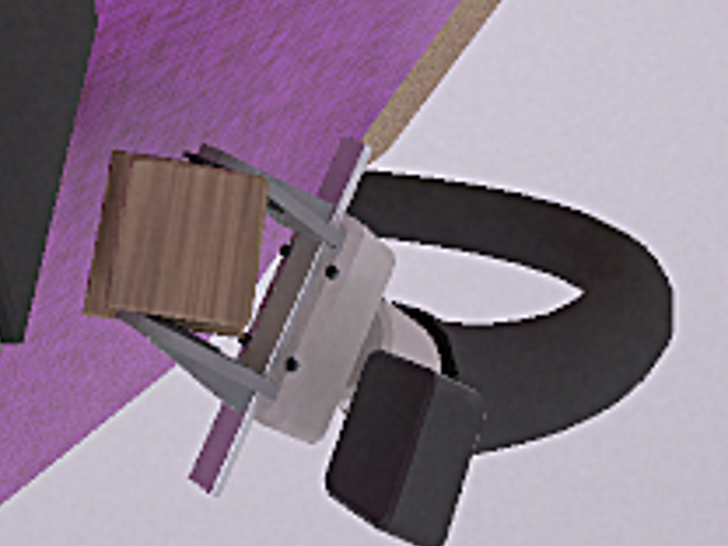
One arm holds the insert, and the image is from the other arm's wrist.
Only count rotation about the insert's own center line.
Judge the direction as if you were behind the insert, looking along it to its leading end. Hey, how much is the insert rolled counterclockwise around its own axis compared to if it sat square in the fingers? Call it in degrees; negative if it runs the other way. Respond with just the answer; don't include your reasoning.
-19

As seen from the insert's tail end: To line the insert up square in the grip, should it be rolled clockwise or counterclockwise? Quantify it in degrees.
counterclockwise, 19°
